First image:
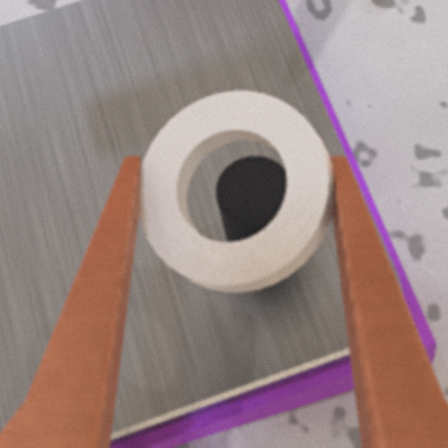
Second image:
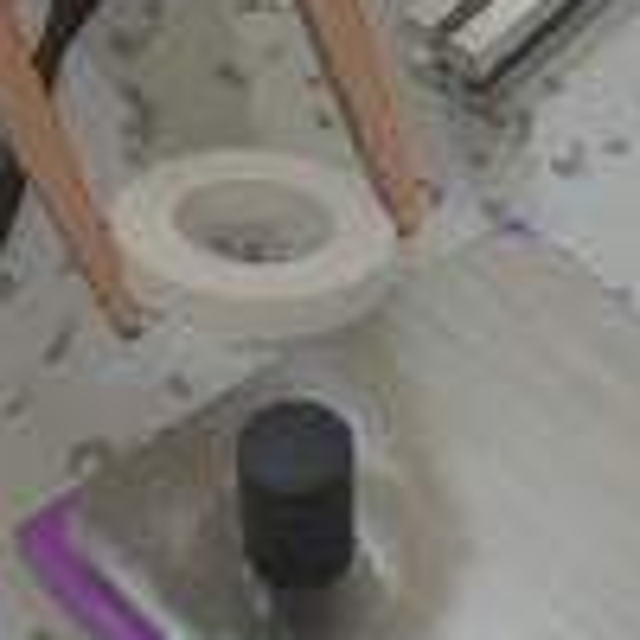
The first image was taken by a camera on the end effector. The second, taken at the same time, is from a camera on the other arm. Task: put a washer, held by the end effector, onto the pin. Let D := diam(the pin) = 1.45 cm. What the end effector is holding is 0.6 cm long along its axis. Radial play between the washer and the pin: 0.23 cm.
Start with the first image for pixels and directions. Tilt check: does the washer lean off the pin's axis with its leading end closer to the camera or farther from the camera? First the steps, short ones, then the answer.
Leading end at [240, 194]
10 mm back along its center line: [223, 177]
If it were straight, that would be at [234, 165]
The difference has a component of 8.5 px closer to the camera
At about 5.47 px/mm, that's 8.5 / 5.47 = 1.6 mm
Its tail end leans asin(1.6 / 10) = 9° that way, so its leading end points farther from the camera
Answer: Farther
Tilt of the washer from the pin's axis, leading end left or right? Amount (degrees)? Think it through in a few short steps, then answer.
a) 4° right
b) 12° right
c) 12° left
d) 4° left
Leading end at [240, 194]
10 mm back along its center line: [223, 177]
If it were straight, that would be at [234, 165]
The difference has a component of 12.7 px left
At about 6.17 px/mm, that's 12.7 / 6.17 = 2.1 mm
Its tail end leans asin(2.1 / 10) = 12° that way, so its leading end points right
Answer: b
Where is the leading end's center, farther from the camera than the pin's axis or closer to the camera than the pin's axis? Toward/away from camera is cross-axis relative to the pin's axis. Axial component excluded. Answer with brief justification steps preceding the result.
The first image: leading end at [240, 194], pin at [253, 189]
The second image: leading end at [253, 261], pin at [294, 445]
Let g be the gap along the axis, d the offset away from the first image's camera, and s the offset to the right in the first image
s ≈ -2.5 mm
In the first image it looks -0.3 mm out along the axis: 0.47 g + 0.88 d + 0.01 s = -0.3
In the second image it looks 22.2 mm out along the axis: 0.62 g - 0.69 d - 0.37 s = 22.2
Solving: g = 21.3 mm, d = -11.7 mm
Answer: Closer
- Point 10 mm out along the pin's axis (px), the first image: [248, 164]
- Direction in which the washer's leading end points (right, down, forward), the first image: [0.27, 0.43, 0.86]
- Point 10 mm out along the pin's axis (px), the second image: [290, 393]
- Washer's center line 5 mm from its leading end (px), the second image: [255, 225]
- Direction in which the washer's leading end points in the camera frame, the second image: [-0.17, 0.81, 0.57]
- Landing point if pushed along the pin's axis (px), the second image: [263, 376]
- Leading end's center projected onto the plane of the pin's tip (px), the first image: [252, 248]
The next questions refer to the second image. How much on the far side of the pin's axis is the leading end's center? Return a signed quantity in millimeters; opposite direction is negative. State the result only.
11.5
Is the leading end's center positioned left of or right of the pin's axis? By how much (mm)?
3.2 mm left
